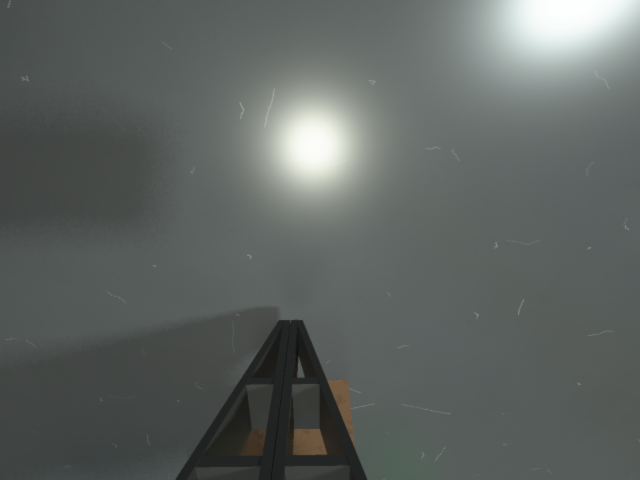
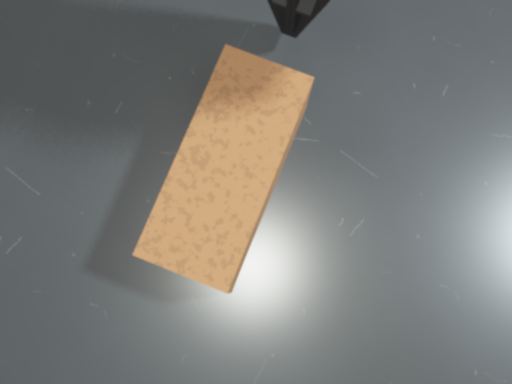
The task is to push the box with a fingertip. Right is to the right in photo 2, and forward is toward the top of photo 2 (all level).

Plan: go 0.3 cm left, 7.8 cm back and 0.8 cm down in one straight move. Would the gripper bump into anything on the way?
Yes.
